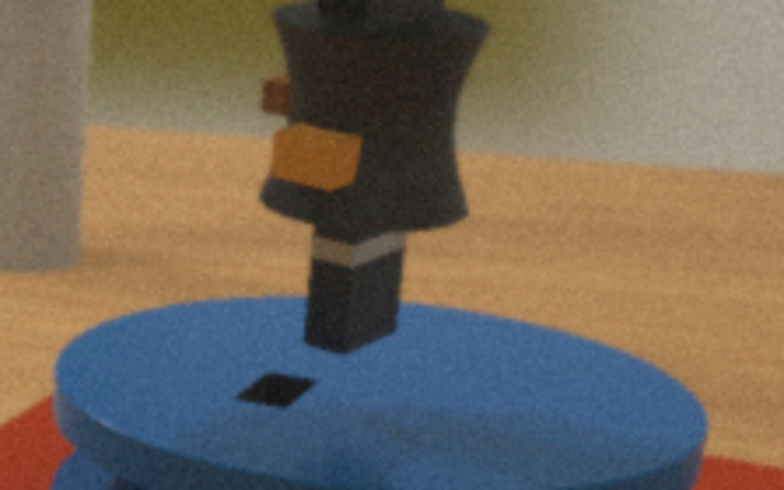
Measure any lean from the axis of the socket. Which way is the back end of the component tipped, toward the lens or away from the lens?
Toward the lens
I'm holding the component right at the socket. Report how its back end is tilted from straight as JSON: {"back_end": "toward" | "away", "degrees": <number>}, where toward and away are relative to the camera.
{"back_end": "toward", "degrees": 4}
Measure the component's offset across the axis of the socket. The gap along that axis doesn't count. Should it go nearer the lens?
No
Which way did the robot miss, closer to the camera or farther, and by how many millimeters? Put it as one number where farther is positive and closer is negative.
-5 mm
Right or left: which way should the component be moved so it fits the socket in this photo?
left
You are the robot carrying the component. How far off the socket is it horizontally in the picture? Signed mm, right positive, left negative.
+10 mm
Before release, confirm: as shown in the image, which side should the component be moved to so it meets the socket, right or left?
Left
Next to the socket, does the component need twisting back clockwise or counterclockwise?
counterclockwise
